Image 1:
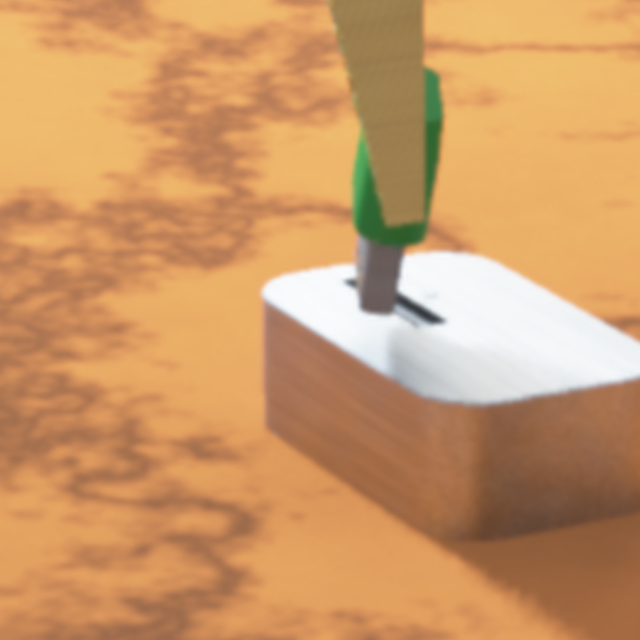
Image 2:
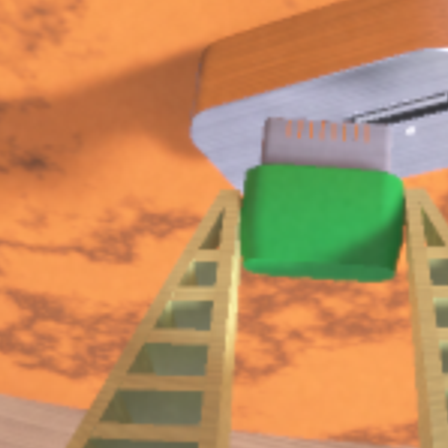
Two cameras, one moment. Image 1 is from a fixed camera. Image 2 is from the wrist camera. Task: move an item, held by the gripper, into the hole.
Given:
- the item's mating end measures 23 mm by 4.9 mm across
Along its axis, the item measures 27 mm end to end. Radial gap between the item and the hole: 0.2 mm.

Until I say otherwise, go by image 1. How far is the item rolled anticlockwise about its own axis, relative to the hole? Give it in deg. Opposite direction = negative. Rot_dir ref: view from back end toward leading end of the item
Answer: -26
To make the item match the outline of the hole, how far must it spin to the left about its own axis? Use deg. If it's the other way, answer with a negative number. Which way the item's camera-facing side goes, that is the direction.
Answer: -26
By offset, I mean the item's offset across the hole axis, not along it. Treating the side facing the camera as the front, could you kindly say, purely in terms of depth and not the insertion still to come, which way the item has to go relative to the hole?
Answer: Toward the back
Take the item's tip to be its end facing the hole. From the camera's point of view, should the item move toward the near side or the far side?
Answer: Toward the far side.
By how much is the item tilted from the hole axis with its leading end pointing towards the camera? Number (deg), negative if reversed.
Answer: -1
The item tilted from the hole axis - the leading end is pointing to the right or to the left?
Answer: left
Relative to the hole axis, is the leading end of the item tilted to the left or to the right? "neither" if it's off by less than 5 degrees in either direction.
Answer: left
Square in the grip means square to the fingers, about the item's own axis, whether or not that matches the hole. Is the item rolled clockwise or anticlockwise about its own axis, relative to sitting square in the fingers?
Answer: clockwise
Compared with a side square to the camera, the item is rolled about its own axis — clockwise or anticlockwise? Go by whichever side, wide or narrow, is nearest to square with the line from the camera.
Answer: anticlockwise
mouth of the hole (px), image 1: (394, 301)
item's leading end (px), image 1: (373, 286)
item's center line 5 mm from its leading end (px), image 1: (380, 250)
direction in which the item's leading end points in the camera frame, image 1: [-0.19, 0.91, 0.36]
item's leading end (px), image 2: (328, 126)
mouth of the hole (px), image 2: (400, 112)
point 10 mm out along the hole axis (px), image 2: (403, 155)
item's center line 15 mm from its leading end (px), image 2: (323, 203)
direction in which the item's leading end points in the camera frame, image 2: [0.07, -0.88, 0.47]
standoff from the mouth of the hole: 6.7 mm
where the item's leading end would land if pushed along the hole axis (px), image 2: (328, 98)
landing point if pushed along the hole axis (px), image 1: (373, 334)
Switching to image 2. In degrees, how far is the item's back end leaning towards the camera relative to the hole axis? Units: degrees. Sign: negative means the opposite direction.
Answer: -9
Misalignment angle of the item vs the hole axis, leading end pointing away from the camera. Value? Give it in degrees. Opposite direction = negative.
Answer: -9
